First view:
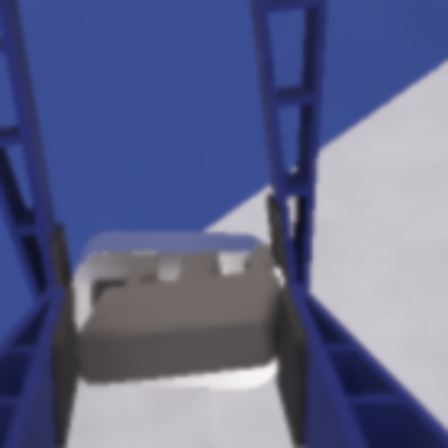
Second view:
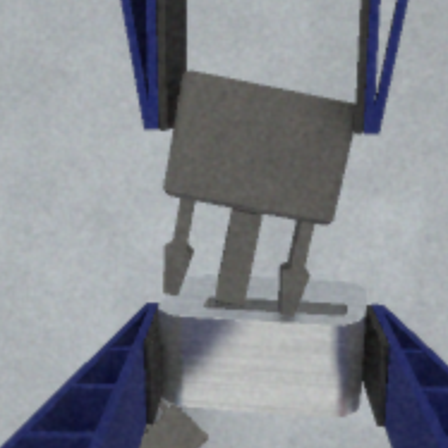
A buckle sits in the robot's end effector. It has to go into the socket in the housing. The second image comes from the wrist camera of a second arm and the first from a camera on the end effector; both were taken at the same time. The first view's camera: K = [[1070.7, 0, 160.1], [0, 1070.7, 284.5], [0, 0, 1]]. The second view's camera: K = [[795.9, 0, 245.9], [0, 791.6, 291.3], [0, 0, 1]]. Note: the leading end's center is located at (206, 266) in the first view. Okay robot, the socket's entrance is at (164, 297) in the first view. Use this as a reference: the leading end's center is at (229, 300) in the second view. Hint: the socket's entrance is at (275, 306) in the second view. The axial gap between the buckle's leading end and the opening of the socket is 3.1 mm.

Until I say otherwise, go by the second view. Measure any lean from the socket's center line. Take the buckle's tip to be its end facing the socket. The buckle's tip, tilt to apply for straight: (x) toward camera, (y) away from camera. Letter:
y
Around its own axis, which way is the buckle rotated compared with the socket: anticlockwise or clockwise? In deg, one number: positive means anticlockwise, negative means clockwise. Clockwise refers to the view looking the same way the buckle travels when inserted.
11
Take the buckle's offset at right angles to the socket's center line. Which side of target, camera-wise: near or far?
Near.
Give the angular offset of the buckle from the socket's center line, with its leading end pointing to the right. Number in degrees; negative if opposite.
-11
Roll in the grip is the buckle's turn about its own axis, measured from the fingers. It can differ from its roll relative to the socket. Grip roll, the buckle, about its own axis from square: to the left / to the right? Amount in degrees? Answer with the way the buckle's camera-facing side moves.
right, 11°
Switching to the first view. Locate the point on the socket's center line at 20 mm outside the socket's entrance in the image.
(164, 326)
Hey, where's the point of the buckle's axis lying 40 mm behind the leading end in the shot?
(172, 349)
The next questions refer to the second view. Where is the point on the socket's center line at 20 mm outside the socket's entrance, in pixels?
(276, 210)
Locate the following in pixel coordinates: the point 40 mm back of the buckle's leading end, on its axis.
(270, 95)
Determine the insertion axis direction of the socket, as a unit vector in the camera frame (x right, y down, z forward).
[0.00, 0.95, 0.32]
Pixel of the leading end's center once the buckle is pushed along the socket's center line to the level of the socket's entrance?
(229, 315)
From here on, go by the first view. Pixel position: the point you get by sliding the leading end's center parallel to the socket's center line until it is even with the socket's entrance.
(206, 263)
